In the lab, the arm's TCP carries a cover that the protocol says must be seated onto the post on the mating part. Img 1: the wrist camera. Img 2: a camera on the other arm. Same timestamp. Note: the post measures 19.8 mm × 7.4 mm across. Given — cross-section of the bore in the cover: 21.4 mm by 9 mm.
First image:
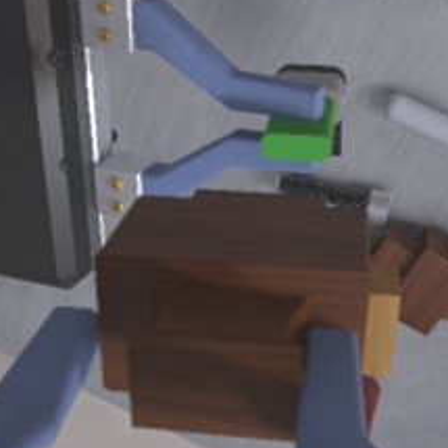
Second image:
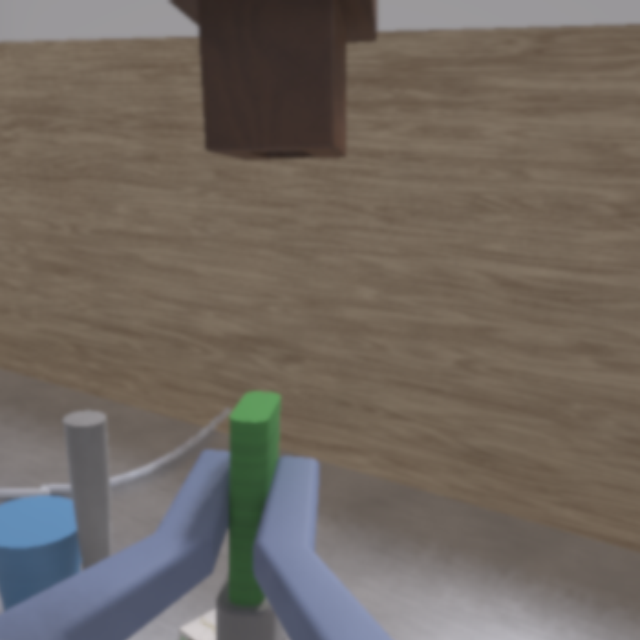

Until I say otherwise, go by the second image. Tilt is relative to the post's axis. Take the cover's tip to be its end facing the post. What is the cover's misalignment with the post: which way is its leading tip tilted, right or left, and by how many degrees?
Right, 3 degrees
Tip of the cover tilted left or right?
Right
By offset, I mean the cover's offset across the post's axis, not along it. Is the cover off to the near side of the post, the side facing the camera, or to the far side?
near
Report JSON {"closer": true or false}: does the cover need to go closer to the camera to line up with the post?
{"closer": false}
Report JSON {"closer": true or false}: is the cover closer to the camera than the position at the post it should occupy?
{"closer": true}
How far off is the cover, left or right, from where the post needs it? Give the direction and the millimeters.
3.8 mm right
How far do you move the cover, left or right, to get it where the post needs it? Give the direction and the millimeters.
3.8 mm left
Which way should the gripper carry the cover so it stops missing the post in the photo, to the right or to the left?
It should carry it to the left.
